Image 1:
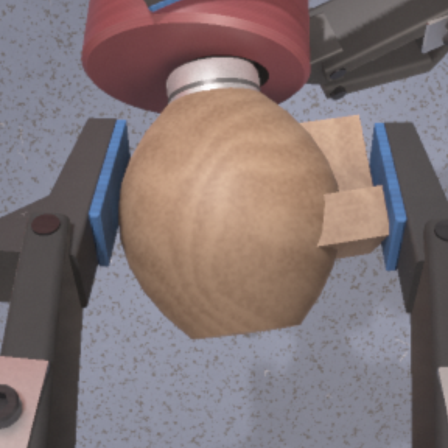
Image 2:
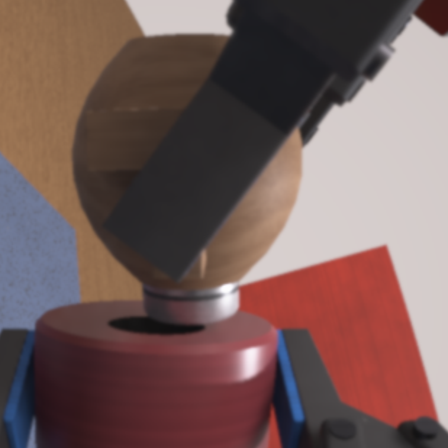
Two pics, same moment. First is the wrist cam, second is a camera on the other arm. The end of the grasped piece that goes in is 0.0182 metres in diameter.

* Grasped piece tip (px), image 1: [211, 75]
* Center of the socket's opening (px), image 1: [224, 75]
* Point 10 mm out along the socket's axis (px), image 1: [223, 120]
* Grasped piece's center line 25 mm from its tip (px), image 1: [227, 198]
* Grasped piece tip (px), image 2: [190, 309]
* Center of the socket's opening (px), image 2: [156, 324]
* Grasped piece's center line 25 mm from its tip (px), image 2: [187, 177]
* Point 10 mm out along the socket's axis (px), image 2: [158, 272]
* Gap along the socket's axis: 3.0 mm
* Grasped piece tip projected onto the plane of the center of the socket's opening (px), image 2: [190, 324]
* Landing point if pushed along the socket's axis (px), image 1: [212, 62]

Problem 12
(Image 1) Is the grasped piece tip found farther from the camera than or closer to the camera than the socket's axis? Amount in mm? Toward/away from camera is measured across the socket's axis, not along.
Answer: 6.0 mm closer

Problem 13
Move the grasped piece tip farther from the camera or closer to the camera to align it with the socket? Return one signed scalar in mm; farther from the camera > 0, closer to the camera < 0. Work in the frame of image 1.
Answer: 6.0

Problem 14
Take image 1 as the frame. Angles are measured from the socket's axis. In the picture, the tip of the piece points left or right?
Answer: left

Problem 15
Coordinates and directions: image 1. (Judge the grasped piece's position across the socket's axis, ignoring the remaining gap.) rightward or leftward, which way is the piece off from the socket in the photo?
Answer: leftward

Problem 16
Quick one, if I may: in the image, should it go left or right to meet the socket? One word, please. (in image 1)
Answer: right

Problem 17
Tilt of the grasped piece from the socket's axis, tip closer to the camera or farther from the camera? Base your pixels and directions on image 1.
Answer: Closer

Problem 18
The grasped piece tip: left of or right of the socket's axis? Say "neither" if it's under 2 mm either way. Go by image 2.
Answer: Right

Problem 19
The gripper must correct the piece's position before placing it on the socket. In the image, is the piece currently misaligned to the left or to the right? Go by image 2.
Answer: To the right
